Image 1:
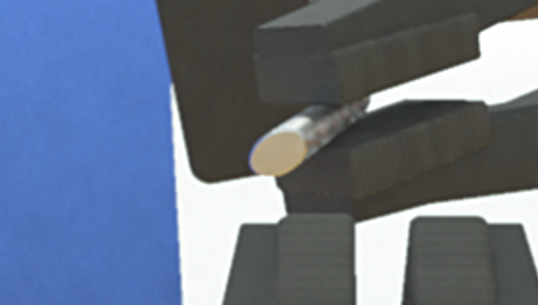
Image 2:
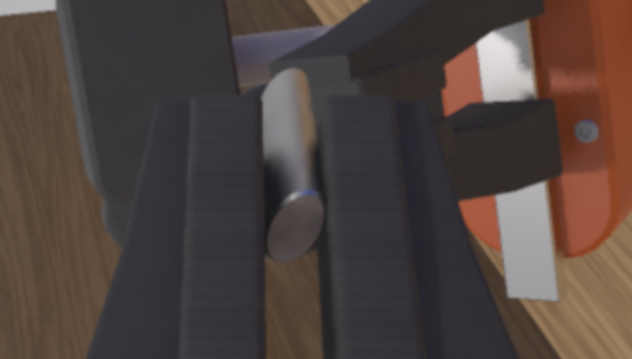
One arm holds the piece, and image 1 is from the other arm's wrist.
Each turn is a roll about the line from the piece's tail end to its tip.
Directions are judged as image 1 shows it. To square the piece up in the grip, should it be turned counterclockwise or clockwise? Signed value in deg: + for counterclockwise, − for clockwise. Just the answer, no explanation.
-24

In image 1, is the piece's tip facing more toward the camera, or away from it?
toward
